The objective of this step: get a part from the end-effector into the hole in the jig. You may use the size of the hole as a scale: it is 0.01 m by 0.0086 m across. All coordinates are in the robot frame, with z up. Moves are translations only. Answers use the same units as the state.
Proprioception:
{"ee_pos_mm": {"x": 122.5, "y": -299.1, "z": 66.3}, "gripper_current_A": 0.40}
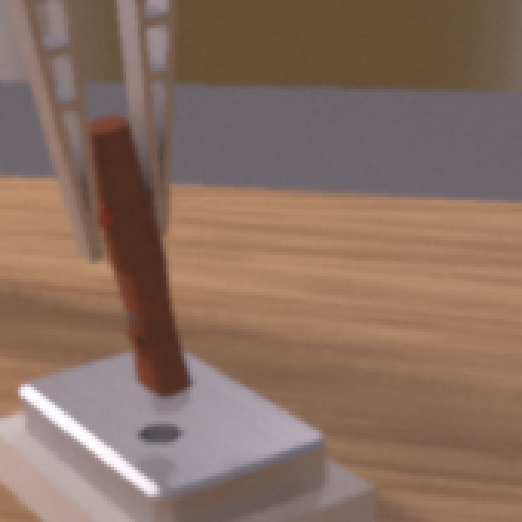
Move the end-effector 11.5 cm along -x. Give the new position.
{"x": 7.5, "y": -299.1, "z": 66.3}
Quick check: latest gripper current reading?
0.40 A
